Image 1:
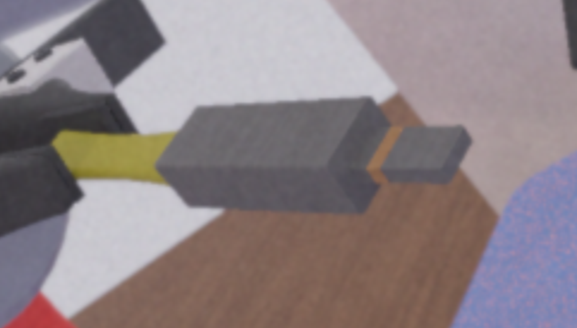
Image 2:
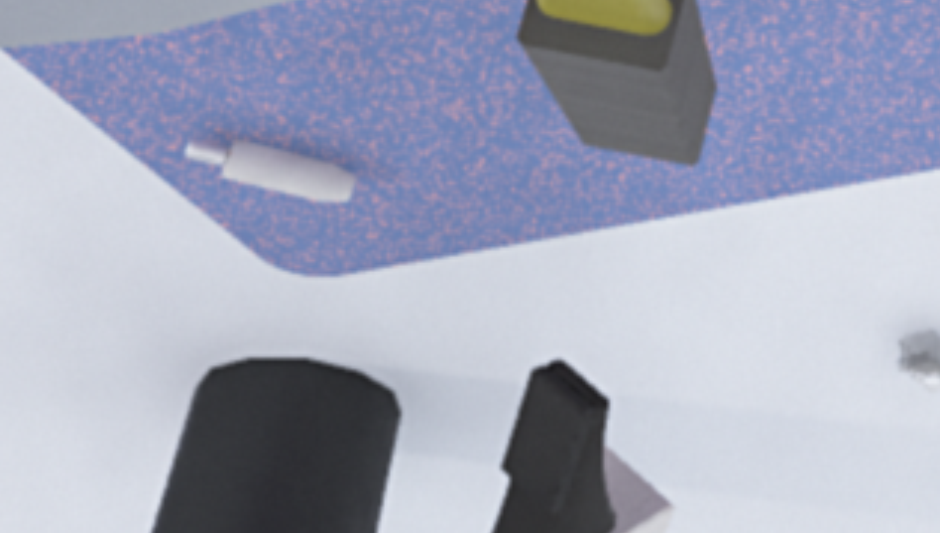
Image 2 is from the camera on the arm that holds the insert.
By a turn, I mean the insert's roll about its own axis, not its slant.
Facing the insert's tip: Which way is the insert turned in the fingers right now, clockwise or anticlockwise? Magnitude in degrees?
12° anticlockwise

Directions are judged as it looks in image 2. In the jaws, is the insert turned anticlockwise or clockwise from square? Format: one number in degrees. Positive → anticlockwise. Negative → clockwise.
-12

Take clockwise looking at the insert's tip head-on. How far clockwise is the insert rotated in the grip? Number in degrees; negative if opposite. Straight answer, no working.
-12

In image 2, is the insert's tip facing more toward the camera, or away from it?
away

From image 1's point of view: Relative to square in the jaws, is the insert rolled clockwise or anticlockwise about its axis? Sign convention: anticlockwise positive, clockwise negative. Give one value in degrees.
12
